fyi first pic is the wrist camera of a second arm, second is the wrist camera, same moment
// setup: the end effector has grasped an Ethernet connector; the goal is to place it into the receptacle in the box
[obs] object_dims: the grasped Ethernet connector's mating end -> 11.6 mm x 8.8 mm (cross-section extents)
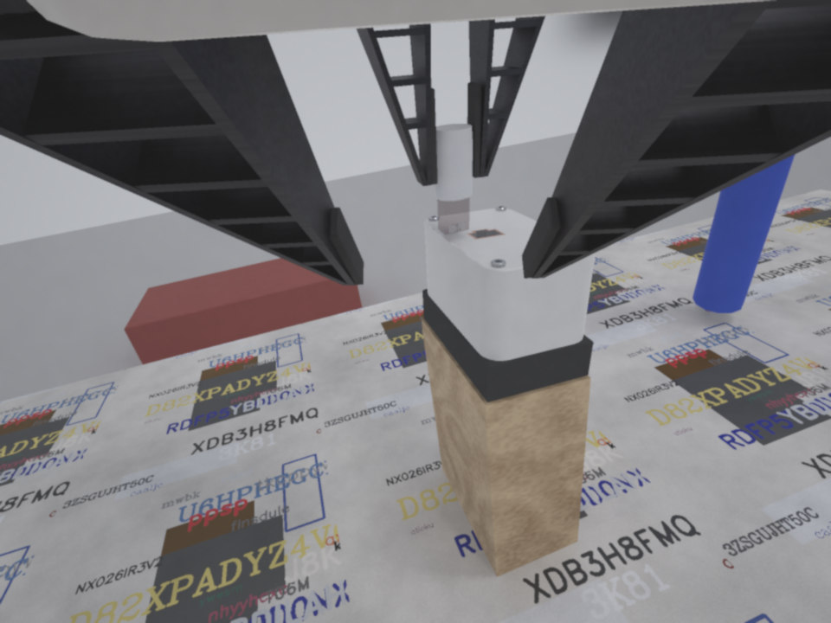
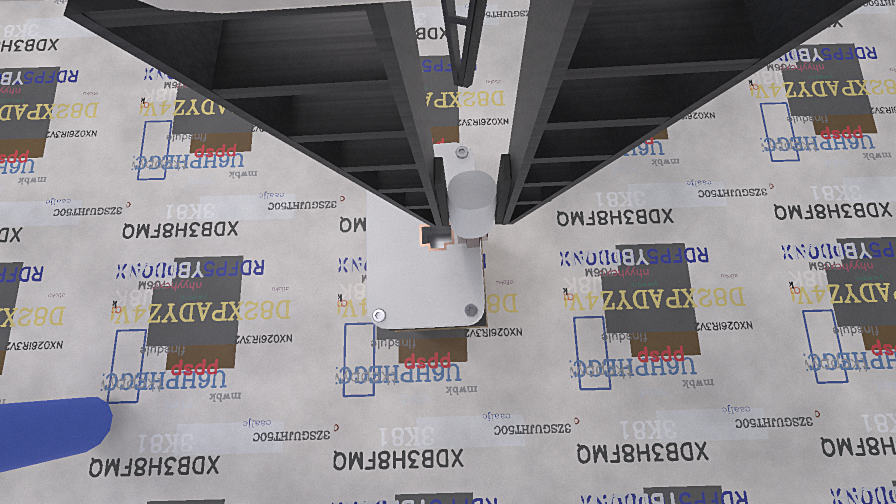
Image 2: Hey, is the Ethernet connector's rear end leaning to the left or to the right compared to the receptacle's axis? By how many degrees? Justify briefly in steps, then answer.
Leading end at (471, 234)
30 mm back along its center line: (471, 205)
If it were straight, that would be at (469, 213)
The difference has a component of 2.8 px to the right
At about 3.08 px/mm, that's 2.8 / 3.08 = 0.9 mm
Its rear end leans asin(0.9 / 30) = 2° that way, so its leading end points to the left
Answer: right, 2°

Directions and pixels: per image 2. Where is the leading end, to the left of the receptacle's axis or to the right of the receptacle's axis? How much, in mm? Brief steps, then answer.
Leading end at (471, 234), receptacle at (436, 234)
Gap along the axis ≈ 3.5 mm
Pushed straight in, it lands at (471, 236)
Its miss has a component of 35.2 px to the right
Scale that way ≈ 2.43 px/mm
Offset = 35.2 / 2.43 = 14.5 mm
Answer: right, 14.5 mm

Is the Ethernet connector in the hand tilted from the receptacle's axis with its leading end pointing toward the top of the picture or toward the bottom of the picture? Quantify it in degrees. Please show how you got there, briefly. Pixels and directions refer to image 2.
Leading end at (471, 234)
30 mm back along its center line: (471, 205)
If it were straight, that would be at (469, 213)
The difference has a component of 7.9 px toward the top of the picture
At about 2.96 px/mm, that's 7.9 / 2.96 = 2.7 mm
Its rear end leans asin(2.7 / 30) = 5° that way, so its leading end points toward the bottom of the picture
Answer: down, 5°

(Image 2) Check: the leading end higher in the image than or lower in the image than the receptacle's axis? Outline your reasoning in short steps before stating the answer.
Leading end at (471, 234), receptacle at (436, 234)
Gap along the axis ≈ 3.5 mm
Pushed straight in, it lands at (471, 236)
Its miss has a component of 2.9 px toward the bottom of the picture
Scale that way ≈ 2.37 px/mm
Offset = 2.9 / 2.37 = 1.2 mm
Answer: lower

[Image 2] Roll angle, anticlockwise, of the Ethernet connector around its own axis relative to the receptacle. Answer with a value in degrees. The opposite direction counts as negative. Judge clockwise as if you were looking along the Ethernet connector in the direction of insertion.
4
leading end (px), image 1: (453, 229)
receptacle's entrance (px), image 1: (485, 234)
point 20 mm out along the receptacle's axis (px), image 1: (486, 187)
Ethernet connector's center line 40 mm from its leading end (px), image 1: (452, 131)
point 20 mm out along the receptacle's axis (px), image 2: (430, 221)
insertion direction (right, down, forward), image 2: [0.09, 0.19, 0.98]
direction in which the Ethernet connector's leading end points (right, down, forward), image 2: [0.06, 0.28, 0.96]
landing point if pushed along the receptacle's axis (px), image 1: (453, 237)

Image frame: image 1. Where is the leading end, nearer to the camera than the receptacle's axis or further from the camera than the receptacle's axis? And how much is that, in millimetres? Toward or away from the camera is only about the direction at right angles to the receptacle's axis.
nearer, 4.3 mm

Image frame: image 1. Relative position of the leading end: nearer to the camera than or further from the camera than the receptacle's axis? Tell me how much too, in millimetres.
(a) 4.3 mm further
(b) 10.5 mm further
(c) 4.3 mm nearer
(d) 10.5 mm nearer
c
